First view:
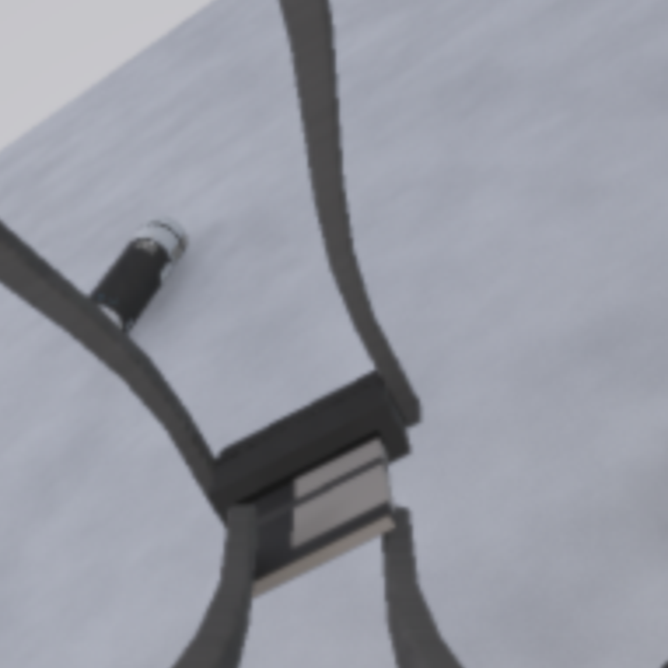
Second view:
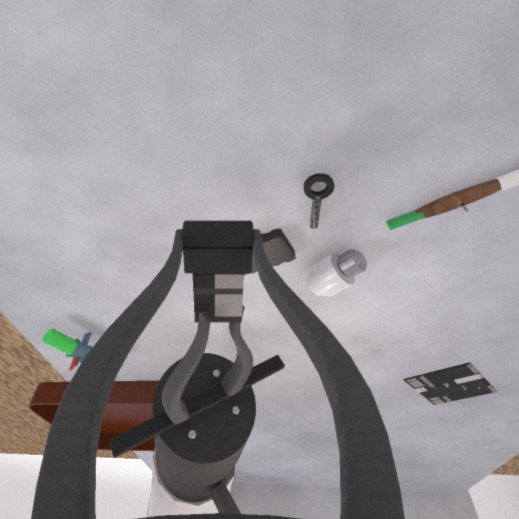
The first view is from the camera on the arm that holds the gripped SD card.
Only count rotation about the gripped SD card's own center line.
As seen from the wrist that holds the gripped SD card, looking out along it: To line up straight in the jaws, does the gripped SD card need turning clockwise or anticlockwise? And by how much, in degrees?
29° clockwise
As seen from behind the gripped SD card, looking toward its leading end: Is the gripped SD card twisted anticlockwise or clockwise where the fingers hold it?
anticlockwise
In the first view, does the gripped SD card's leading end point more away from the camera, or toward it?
away
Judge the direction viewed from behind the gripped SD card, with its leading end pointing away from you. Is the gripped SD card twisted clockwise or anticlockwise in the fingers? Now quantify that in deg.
29° anticlockwise
